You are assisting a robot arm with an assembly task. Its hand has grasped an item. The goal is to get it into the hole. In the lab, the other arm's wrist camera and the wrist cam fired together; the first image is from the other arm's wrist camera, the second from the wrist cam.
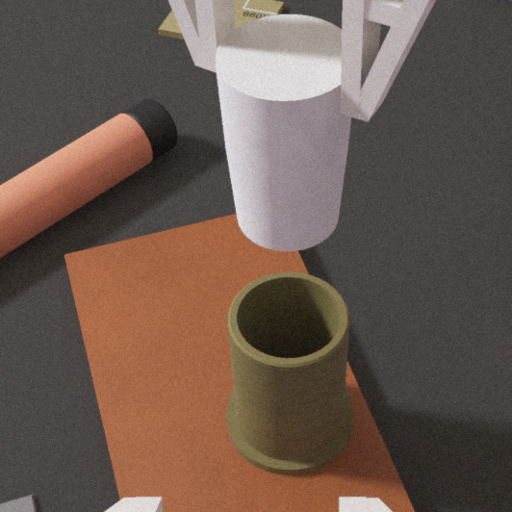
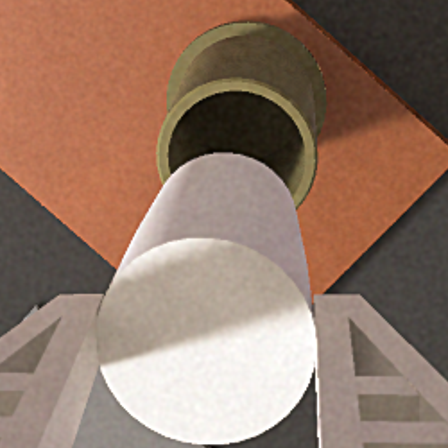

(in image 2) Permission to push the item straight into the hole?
Yes. It's lined up and straight, so guide it straight in.
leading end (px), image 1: (287, 213)
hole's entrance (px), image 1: (288, 316)
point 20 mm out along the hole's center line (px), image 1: (287, 239)
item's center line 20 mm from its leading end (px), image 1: (286, 115)
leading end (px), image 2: (225, 221)
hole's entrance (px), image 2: (236, 157)
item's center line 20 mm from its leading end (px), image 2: (213, 294)
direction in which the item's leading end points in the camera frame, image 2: [0.10, -0.19, 0.98]
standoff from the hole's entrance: 25.7 mm
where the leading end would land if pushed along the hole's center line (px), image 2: (236, 156)
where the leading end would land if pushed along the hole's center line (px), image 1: (289, 315)
